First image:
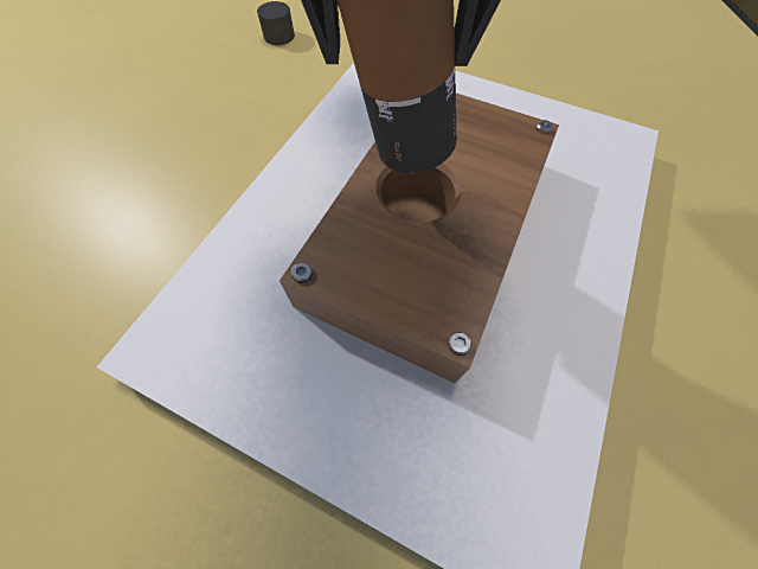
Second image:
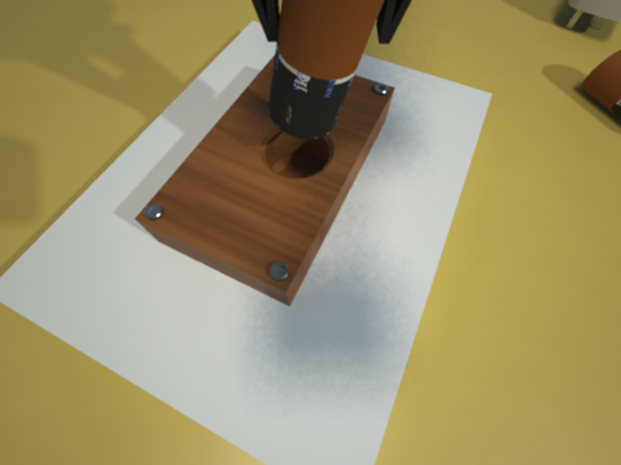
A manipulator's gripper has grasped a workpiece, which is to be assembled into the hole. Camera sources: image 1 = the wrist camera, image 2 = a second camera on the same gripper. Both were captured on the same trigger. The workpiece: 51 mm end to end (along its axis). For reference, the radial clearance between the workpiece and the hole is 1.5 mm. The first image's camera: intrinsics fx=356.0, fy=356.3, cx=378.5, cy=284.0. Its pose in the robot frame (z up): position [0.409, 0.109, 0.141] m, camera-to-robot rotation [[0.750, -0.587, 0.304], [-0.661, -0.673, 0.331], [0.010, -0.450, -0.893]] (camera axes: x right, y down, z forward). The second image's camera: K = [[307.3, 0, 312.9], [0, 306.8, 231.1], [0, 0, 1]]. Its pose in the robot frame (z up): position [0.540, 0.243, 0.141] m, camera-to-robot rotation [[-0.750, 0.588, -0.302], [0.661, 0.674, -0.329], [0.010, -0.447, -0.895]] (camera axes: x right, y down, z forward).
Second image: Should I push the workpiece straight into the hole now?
No. Swing the workpiece's back end 13 degrees left, pivoting on its leading end. Shift the workpiece 0.0027 m left. Then guide it straight in.
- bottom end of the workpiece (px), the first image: [416, 144]
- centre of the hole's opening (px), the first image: [418, 187]
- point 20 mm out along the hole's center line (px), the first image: [425, 146]
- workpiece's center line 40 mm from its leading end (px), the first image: [396, 8]
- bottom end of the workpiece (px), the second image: [302, 113]
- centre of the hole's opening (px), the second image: [297, 148]
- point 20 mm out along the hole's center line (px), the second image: [295, 112]
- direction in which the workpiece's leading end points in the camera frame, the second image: [-0.23, 0.42, 0.88]
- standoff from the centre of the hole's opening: 0.0202 m
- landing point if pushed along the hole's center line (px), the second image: [303, 149]
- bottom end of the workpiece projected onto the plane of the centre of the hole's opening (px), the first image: [411, 186]
